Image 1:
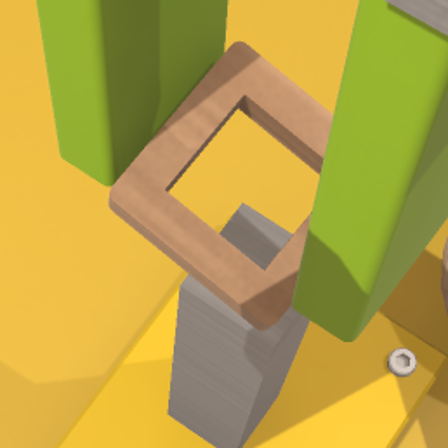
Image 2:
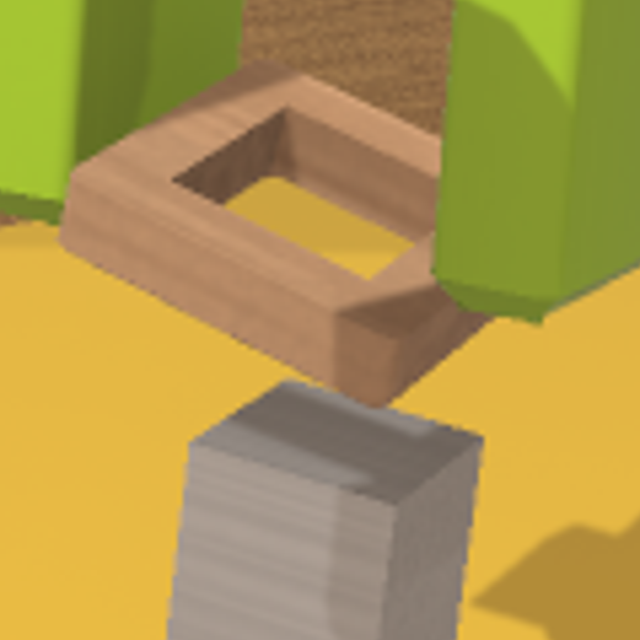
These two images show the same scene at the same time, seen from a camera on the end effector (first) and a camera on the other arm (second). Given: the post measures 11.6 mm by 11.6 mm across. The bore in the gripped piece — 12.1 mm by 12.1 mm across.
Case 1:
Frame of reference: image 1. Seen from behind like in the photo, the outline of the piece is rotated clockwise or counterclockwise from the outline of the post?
clockwise
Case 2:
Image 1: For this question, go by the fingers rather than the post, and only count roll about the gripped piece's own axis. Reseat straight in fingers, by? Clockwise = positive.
-3°
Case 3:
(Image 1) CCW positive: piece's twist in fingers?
-3°
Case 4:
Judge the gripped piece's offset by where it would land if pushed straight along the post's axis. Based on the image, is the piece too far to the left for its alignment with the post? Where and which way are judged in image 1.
Yes
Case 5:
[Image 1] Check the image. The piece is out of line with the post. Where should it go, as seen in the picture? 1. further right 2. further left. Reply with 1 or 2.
1
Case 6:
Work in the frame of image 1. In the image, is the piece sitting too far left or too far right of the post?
Left
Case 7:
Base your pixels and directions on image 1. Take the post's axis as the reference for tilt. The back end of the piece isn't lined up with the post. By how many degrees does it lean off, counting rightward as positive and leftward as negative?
+6°
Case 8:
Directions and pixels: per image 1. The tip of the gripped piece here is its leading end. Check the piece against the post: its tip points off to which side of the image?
Left
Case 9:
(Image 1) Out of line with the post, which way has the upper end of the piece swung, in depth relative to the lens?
Toward the lens
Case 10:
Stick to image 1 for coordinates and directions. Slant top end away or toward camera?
away
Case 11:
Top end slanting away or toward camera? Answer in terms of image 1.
toward
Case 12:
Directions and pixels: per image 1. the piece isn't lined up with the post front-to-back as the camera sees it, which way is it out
back, away from the camera
